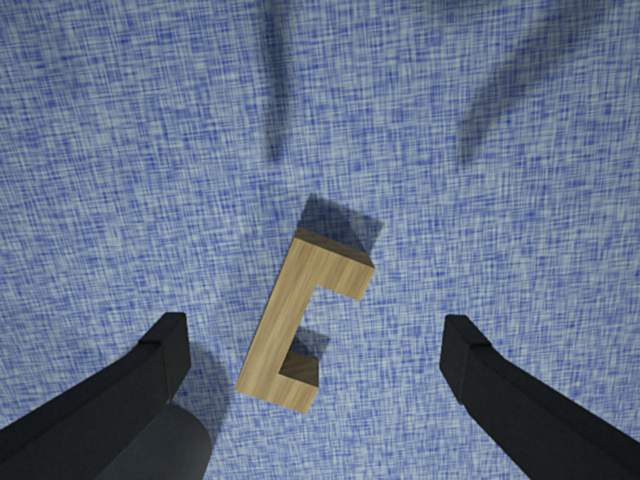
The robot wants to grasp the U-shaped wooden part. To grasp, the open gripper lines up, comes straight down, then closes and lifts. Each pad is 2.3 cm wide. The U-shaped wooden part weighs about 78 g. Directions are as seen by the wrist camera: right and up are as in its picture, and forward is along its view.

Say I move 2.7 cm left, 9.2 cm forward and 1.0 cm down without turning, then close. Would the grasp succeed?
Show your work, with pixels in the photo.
Open fingertips: [202, 314] and [353, 315]
Their height above the table: 1.6 cm
Way in: clear.
The fingers overlap it by 1.5 cm from their tips.
Width at the pads: 3.3 cm
Once gripped, the pads press on it head-on.
Weight: about 78 g
Center of mass: [294, 318], 0.9 cm horizontally from the middle of where it's gripped
The pads can hold that.
Answer: Yes.
